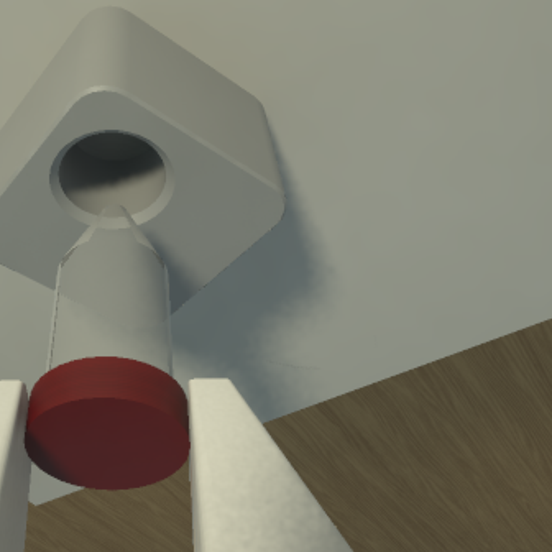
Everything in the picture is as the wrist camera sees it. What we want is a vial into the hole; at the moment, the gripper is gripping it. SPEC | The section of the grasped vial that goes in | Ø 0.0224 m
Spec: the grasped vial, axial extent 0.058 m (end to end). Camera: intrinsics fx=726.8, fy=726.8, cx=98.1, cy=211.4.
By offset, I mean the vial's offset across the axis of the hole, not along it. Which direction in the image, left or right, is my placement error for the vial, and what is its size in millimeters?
Right, 0.9 mm
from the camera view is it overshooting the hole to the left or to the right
to the right
